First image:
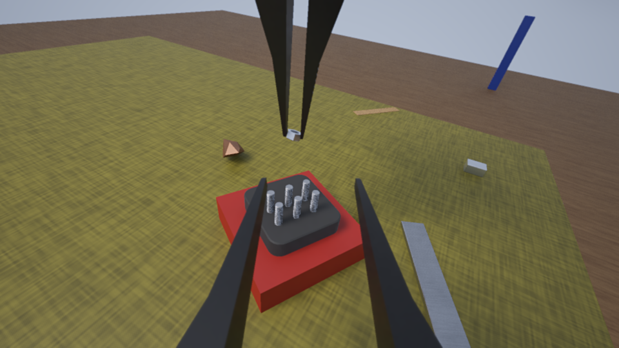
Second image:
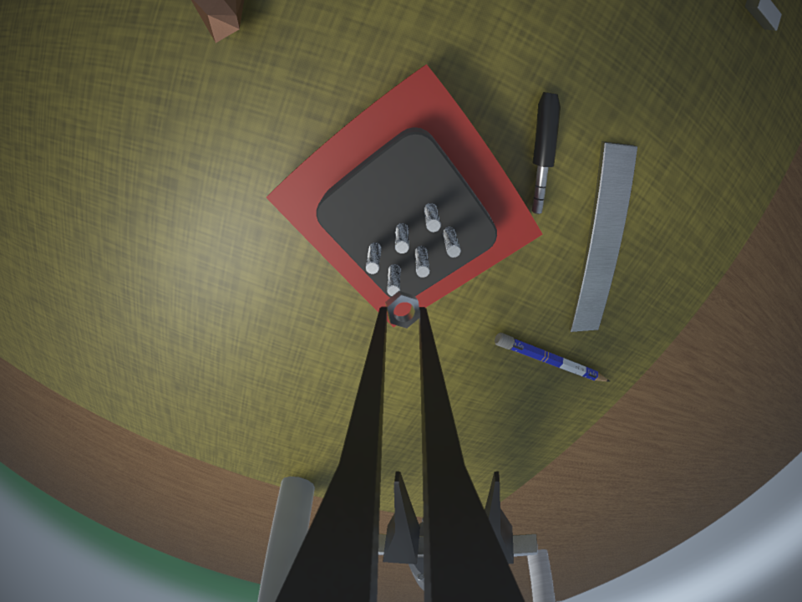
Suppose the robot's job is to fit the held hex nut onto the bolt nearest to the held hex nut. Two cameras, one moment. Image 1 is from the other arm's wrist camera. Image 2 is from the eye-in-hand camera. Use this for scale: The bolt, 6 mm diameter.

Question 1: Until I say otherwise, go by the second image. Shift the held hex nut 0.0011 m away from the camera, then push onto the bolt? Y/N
No. Swing the held hex nut's rear end 10° left and 16° away from the camera, pivoting on its leading end. Then make that move, and push it straight on.
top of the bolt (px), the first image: (289, 186)
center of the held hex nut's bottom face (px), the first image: (292, 138)
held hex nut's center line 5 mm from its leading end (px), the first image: (294, 132)
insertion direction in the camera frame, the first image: [-0.10, 0.79, 0.61]
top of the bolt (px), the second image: (402, 247)
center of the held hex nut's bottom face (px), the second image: (401, 306)
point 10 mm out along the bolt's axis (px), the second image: (401, 258)
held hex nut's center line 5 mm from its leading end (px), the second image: (404, 312)
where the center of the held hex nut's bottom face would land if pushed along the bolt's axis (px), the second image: (402, 245)
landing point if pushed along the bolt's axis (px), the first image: (289, 186)
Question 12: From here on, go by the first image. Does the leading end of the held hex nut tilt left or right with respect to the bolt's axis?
left
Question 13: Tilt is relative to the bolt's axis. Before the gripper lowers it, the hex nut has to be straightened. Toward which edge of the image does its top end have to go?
Left
